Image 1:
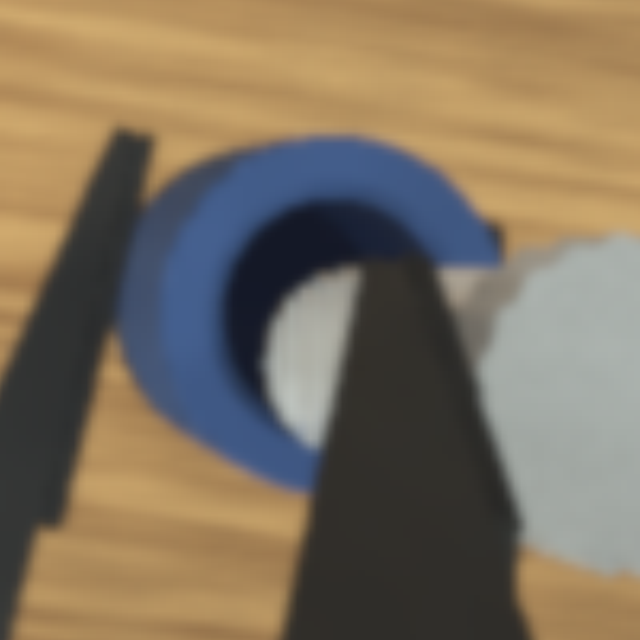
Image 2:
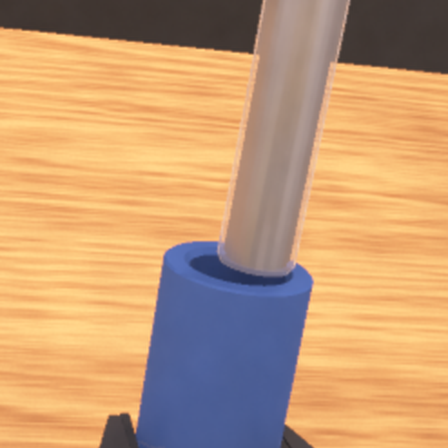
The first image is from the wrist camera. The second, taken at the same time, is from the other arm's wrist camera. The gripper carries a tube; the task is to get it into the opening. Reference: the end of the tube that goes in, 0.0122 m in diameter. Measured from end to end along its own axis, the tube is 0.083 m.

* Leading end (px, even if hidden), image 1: (354, 363)
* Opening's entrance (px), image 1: (336, 313)
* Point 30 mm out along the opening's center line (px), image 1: (402, 325)
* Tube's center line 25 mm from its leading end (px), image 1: (419, 372)
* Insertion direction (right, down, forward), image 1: [-0.12, 0.21, 0.97]
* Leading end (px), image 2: (254, 264)
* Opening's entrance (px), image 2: (238, 265)
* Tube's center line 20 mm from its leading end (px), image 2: (279, 139)
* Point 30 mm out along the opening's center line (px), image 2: (271, 79)
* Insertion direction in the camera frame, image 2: [-0.13, 0.95, 0.29]
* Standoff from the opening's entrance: 1.5 mm
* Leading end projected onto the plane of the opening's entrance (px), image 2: (253, 273)
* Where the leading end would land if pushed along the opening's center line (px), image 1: (351, 362)
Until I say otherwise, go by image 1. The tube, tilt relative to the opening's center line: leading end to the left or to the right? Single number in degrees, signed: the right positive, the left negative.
-1
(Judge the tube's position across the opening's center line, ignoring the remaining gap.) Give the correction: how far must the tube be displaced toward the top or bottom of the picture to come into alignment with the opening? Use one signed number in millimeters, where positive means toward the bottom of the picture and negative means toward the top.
-3.2 mm
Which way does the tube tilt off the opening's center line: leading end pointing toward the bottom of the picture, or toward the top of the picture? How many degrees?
1° down
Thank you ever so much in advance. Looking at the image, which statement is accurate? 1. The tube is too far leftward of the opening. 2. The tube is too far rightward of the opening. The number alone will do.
2
